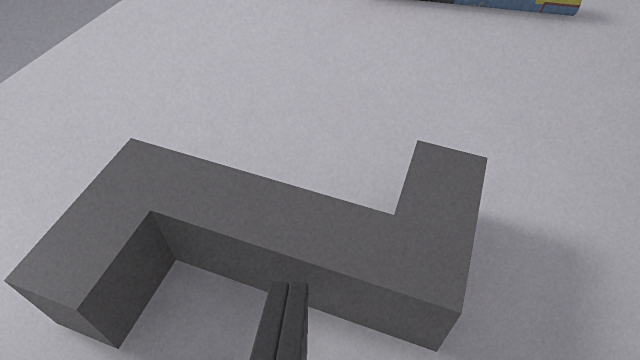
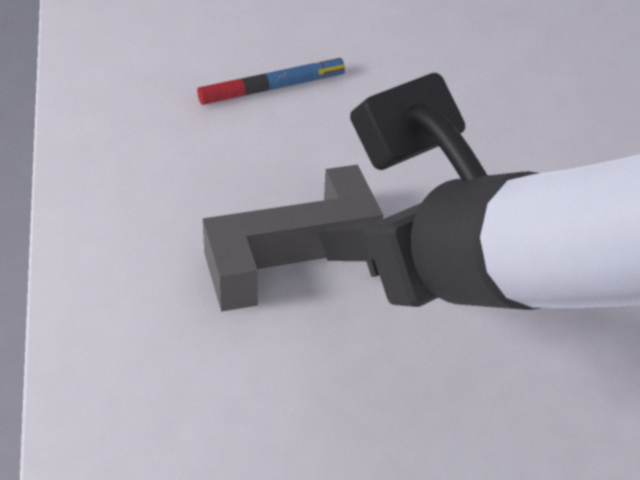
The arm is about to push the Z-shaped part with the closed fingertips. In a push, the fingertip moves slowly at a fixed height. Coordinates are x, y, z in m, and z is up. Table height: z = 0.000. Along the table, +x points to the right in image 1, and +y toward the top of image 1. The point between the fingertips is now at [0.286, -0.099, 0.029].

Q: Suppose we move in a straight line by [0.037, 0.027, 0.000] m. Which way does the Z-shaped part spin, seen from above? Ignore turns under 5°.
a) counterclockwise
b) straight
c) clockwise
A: a

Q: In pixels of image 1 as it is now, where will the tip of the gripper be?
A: [403, 239]

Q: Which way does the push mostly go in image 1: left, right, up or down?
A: right

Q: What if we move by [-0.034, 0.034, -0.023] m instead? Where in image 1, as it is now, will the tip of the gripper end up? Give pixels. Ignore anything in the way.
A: [206, 254]

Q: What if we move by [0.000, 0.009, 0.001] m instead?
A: [290, 288]
